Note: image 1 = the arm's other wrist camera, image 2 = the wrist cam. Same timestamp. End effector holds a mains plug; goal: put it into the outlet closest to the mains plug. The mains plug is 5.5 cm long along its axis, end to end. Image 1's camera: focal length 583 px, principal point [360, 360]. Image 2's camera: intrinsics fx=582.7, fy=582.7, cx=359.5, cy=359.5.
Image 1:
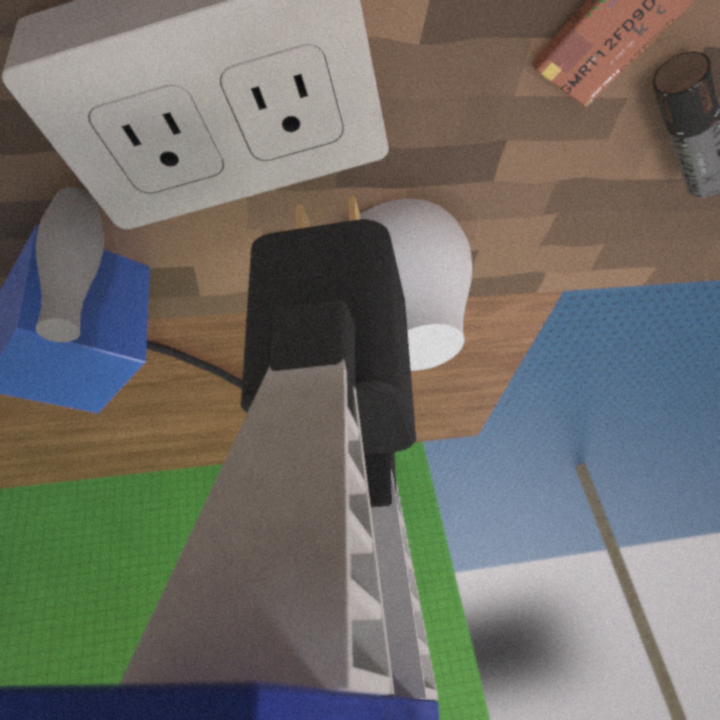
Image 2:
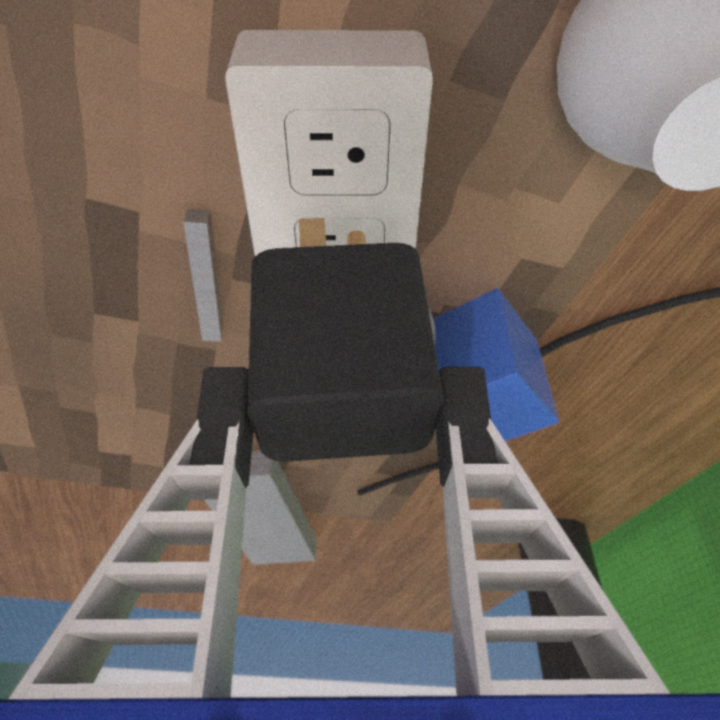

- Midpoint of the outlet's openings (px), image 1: [285, 107]
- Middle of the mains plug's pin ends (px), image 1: [333, 222]
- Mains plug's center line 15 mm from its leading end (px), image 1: [333, 271]
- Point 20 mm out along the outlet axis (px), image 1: [291, 150]
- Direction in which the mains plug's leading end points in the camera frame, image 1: [-0.03, -0.89, 0.46]
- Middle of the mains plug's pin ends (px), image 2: [333, 236]
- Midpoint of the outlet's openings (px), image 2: [337, 155]
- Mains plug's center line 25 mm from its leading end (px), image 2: [338, 315]
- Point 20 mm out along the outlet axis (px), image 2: [336, 191]
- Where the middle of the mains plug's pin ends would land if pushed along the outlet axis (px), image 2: [336, 133]
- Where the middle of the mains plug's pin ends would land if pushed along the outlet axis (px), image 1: [309, 99]
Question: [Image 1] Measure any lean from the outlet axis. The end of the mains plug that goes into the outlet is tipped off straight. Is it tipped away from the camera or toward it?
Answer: toward
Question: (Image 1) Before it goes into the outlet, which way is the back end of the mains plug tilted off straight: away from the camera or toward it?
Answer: The back end is tilted 5° away from the camera.
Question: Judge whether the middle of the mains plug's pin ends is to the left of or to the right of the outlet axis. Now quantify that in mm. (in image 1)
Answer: 8 mm right
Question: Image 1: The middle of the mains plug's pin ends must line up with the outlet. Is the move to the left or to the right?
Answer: Left
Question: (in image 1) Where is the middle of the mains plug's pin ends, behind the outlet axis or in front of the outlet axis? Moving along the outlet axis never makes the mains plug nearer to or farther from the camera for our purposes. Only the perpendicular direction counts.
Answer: In front
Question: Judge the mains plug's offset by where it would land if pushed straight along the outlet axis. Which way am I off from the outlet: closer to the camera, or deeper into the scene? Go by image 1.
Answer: Closer to the camera.
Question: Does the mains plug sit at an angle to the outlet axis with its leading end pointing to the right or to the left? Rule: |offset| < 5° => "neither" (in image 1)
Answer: Right
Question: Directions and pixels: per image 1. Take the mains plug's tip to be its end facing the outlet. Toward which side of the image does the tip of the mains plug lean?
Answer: Right
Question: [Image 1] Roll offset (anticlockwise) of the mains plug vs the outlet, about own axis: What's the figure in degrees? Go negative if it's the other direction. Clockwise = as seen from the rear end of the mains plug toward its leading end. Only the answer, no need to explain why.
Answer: 0
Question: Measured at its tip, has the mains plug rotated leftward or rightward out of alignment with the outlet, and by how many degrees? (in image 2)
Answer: Leftward, 4°
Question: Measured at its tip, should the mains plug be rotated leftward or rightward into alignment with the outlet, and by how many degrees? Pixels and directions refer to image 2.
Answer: Rightward, 4°
